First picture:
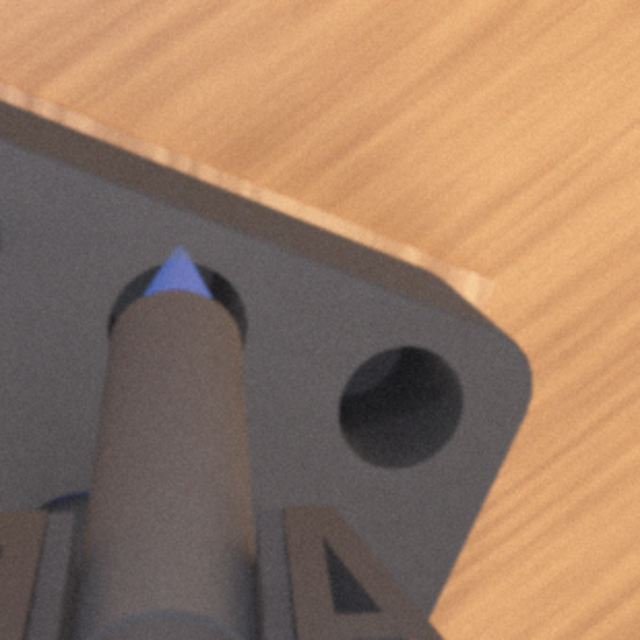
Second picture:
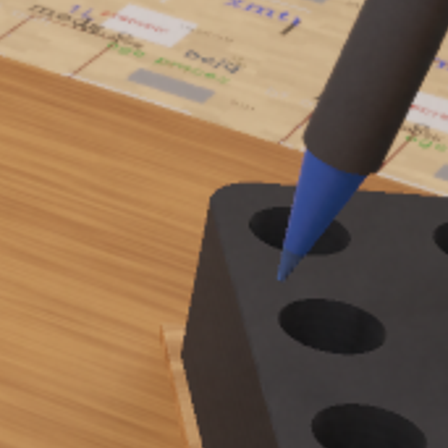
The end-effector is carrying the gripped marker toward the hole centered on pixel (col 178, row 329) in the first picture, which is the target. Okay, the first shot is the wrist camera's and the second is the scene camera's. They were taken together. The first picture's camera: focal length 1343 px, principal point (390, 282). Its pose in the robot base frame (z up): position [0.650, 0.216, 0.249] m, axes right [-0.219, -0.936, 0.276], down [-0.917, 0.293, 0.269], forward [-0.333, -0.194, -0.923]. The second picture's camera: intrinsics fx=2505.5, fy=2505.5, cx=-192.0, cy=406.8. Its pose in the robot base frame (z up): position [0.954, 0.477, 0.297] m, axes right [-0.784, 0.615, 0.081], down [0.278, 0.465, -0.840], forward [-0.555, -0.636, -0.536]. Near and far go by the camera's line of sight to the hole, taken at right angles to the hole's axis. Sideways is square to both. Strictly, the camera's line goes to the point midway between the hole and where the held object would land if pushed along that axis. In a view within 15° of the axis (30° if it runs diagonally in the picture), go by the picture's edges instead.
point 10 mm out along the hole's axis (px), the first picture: (187, 349)
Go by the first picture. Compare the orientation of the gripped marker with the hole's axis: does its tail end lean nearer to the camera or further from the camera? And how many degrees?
further, 5 degrees
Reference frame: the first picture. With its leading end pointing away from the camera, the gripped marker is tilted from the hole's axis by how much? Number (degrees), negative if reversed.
-5
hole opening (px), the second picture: (332, 326)
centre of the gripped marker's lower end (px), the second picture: (280, 279)
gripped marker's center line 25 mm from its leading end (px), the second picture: (329, 176)
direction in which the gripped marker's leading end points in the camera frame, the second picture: [-0.27, 0.77, 0.58]
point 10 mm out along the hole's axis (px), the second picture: (341, 284)
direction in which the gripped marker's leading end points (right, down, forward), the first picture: [-0.13, -0.41, 0.90]
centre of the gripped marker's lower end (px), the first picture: (179, 251)
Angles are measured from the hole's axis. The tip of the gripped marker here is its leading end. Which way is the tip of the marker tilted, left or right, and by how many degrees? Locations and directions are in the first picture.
Right, 11 degrees
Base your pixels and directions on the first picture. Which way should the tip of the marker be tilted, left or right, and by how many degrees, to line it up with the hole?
Left, 11 degrees
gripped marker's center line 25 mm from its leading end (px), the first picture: (176, 327)
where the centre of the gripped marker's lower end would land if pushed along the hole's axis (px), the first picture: (167, 228)
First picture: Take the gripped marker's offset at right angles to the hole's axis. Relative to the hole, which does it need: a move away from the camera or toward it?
away
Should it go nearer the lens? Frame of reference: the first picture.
No
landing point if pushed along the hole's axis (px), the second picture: (267, 341)
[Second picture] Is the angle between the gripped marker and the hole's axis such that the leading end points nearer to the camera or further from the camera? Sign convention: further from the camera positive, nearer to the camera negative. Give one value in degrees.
1
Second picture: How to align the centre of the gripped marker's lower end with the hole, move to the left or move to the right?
right
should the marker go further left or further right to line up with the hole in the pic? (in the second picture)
further right
